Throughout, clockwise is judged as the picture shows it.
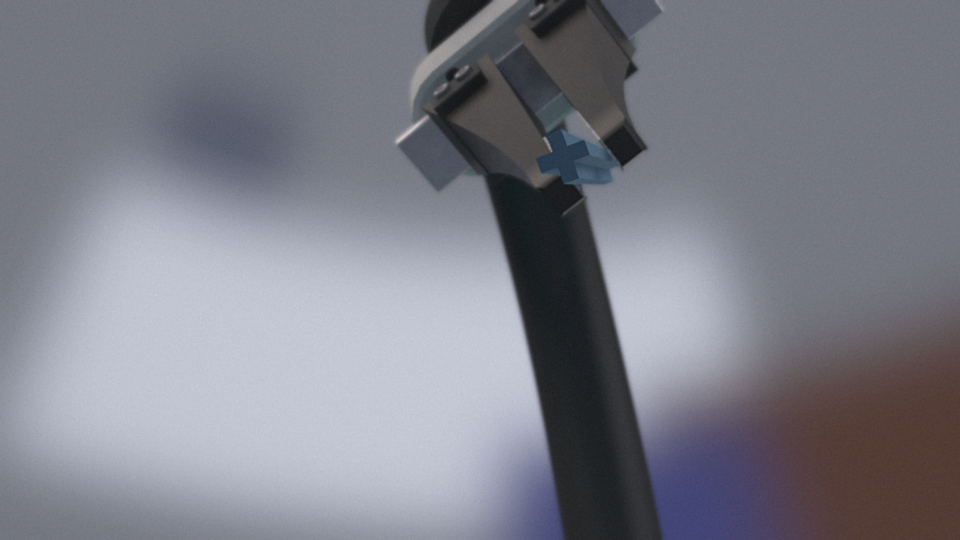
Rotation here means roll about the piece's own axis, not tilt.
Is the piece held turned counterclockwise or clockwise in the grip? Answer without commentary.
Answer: Clockwise

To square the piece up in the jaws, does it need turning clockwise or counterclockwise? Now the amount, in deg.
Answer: Counterclockwise, 17°
